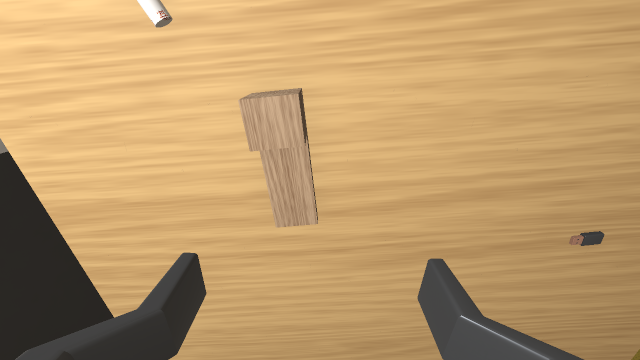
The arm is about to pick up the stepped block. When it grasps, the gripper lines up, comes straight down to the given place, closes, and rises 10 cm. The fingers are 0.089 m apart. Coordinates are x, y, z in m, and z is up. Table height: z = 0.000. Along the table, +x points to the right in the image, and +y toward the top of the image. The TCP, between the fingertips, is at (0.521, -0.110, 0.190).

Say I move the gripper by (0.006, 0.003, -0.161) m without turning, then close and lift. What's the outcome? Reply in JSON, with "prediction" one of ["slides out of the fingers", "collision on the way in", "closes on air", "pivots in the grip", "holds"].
{"prediction": "collision on the way in"}
